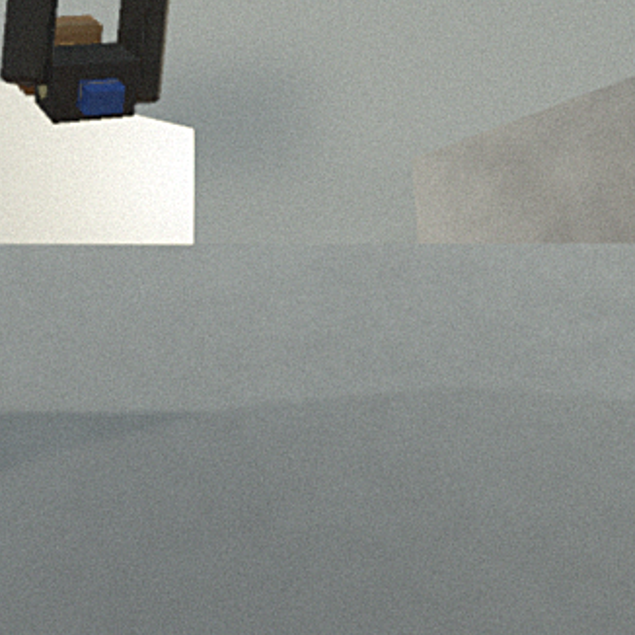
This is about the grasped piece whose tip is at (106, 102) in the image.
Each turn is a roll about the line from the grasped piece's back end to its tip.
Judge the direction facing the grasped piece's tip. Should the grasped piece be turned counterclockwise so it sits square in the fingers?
no
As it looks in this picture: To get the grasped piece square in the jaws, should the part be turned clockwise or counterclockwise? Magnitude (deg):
clockwise, 13.8 deg
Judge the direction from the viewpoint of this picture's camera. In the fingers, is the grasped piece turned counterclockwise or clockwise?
counterclockwise
